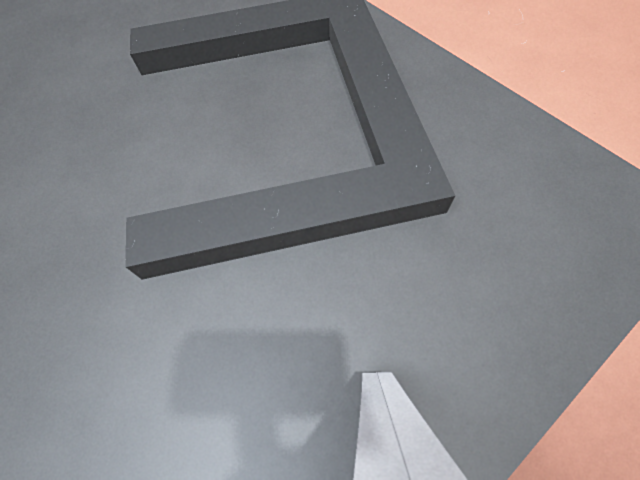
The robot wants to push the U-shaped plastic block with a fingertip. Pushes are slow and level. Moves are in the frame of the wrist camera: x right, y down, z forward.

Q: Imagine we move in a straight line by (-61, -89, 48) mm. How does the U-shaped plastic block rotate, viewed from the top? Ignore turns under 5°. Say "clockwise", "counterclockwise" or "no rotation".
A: clockwise
